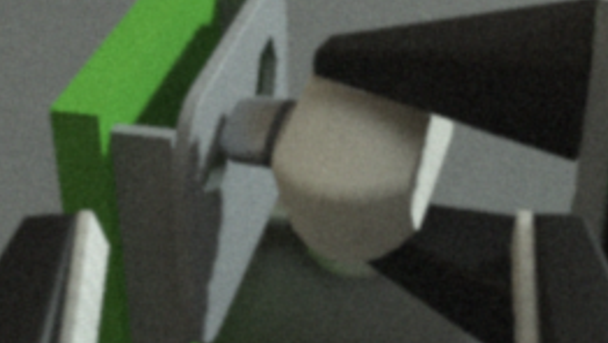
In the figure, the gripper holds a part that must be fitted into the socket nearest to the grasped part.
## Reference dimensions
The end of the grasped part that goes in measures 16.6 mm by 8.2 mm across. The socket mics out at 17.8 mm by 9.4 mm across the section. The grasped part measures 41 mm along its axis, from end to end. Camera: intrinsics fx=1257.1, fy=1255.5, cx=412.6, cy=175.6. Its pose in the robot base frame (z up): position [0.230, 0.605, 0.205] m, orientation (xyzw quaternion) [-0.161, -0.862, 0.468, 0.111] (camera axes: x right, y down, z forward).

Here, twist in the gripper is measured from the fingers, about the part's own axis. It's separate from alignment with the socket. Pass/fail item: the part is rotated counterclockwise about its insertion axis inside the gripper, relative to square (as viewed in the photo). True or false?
True
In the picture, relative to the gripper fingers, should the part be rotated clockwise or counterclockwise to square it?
It should be rotated clockwise.
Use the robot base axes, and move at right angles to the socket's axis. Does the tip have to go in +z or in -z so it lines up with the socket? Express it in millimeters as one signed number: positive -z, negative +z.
9
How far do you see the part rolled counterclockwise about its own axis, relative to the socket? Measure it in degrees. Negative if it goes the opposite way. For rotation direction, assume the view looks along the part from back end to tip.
20
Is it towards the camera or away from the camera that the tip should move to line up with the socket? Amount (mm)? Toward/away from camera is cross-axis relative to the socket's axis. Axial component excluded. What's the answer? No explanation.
1 mm away
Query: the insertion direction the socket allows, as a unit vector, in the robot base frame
[0.86, -0.52, 0.00]
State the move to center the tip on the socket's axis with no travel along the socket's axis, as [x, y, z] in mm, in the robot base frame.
[2.6, 4.3, -8.8]
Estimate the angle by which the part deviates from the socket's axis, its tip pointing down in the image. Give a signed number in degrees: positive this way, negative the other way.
-2
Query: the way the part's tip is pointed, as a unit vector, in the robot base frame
[0.76, -0.64, -0.05]
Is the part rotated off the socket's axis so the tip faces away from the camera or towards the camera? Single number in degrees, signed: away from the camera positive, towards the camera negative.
9
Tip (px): [232, 126]
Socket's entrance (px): [215, 175]
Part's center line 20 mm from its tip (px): [326, 140]
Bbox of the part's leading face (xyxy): [219, 99, 245, 154]
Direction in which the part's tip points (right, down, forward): [-0.95, -0.15, 0.26]
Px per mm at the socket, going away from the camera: 1.3
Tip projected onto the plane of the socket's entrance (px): [220, 125]
